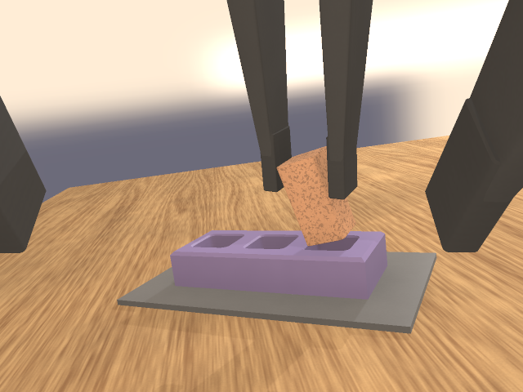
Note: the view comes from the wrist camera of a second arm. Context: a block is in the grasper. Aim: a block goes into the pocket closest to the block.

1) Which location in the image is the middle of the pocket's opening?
(331, 242)

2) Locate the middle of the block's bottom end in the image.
(332, 234)

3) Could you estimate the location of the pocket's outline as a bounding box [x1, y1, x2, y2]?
[302, 235, 359, 250]

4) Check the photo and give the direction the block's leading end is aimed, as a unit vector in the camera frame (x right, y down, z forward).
[0.37, 0.91, 0.17]

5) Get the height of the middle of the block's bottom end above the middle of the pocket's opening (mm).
4.7

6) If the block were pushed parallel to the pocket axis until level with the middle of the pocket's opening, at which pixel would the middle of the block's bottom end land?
(332, 242)

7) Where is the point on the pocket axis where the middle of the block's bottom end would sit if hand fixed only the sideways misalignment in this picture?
(330, 234)

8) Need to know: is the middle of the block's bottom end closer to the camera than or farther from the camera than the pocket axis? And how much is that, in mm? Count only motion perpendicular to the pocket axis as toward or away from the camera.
1.1 mm closer

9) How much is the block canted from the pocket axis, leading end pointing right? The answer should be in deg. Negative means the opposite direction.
15

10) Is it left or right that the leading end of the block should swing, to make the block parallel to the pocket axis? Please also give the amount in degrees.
15 deg left

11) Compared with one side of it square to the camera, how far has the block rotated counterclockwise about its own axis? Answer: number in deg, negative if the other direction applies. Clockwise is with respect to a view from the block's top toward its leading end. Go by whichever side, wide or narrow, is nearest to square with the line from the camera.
-28

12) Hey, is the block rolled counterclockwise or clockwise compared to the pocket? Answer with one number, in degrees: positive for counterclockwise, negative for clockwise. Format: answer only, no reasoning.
-5

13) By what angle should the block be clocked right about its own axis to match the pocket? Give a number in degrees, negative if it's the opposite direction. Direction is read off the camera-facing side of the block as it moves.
5
